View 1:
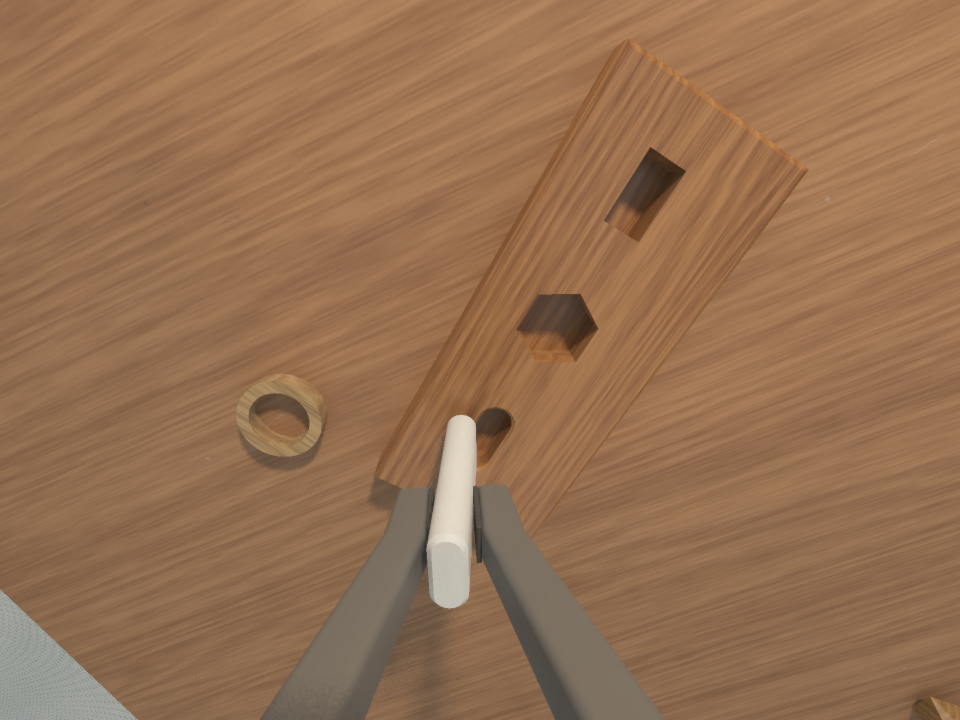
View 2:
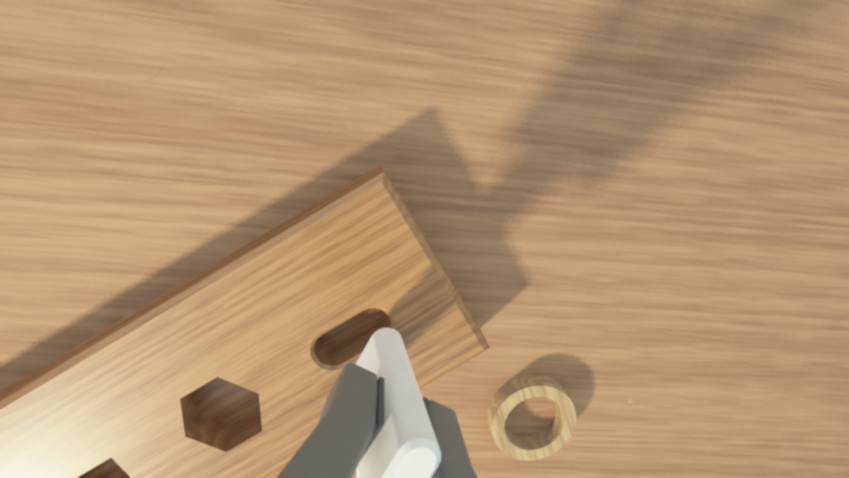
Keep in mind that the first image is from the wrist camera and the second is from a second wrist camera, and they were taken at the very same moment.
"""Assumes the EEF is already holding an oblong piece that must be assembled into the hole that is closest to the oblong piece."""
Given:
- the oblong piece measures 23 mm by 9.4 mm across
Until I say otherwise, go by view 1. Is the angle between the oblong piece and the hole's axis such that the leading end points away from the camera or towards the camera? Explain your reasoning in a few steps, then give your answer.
If it were straight, the oblong piece would be seen about 31° from end-on
It's seen about 34° from end-on
Its back end leans 34 - 31 = 3° away from the camera, so its leading end points towards the camera
=> towards
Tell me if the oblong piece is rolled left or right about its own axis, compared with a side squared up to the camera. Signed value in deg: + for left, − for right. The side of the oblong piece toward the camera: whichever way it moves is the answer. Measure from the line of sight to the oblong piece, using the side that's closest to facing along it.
+6
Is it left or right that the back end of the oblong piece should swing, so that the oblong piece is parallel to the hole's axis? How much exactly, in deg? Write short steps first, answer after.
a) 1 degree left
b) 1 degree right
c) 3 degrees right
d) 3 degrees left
Leading end at [462, 443]
50 mm back along its center line: [449, 561]
If it were straight, that would be at [458, 553]
The difference has a component of 9.5 px left
At about 4.25 px/mm, that's 9.5 / 4.25 = 2.2 mm
Its back end leans asin(2.2 / 50) = 3° that way, so its leading end points right
=> c
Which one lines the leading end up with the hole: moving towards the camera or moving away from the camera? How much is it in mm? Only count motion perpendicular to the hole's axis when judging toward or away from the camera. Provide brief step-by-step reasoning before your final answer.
View 1: leading end at [462, 443], hole at [485, 440]
View 2: leading end at [374, 360], hole at [352, 338]
Let g be the gap along the axis, d the offset away from view 1's camera, and s the offset to the right in view 1
s ≈ -7.7 mm
In view 1 it looks 0.6 mm out along the axis: 0.5 g + 0.86 d + 0.04 s = 0.6
In view 2 it looks 6.4 mm out along the axis: 0.45 g - 0.78 d - 0.42 s = 6.4
Solving: g = 4.4 mm, d = -1.5 mm
=> away, 1.5 mm
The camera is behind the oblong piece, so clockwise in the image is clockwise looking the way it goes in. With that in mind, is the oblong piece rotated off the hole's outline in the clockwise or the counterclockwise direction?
It's rotated off in the counterclockwise direction.
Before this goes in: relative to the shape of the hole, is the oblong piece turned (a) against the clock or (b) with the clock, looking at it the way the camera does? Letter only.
a
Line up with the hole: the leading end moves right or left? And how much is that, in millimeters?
right, 7.7 mm
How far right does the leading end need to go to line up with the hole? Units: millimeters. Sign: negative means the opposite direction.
+7.7
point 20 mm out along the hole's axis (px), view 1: [487, 473]
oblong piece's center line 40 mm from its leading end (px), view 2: [392, 445]
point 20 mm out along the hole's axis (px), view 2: [353, 374]
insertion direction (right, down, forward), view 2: [-0.13, -0.29, 0.95]
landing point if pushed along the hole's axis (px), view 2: [373, 353]
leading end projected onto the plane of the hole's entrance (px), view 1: [462, 436]
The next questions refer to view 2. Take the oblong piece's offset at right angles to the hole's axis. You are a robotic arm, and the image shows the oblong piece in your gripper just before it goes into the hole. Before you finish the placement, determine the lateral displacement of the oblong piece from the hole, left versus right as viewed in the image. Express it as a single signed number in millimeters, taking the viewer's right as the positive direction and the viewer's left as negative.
+5.9 mm
